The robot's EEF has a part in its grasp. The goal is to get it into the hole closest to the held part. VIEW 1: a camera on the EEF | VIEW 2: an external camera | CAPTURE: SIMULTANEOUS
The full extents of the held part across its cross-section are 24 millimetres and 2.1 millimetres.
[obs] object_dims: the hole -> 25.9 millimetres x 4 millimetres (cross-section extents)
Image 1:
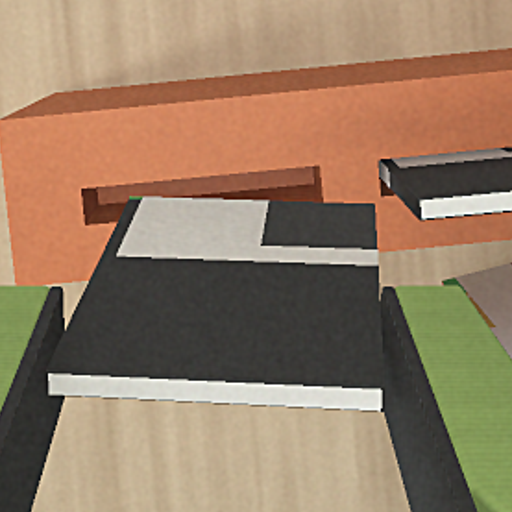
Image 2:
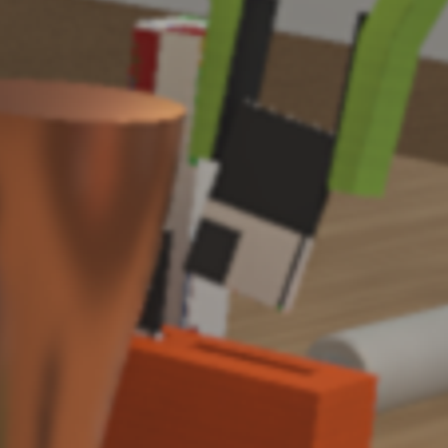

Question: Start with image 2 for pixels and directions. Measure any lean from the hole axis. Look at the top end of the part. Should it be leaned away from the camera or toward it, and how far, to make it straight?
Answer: Toward the camera, 6 degrees

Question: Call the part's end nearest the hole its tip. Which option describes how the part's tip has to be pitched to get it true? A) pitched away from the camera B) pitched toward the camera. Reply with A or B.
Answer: A

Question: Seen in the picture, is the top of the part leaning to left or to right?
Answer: right

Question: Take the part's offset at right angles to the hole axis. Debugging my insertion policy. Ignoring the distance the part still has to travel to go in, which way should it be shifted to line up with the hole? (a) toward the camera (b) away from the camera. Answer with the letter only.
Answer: a

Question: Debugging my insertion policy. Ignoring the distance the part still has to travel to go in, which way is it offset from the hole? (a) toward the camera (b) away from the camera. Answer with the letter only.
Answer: b

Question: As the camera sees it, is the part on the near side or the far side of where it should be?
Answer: the far side

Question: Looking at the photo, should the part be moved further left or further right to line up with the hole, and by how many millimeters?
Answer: Further right, 4 mm
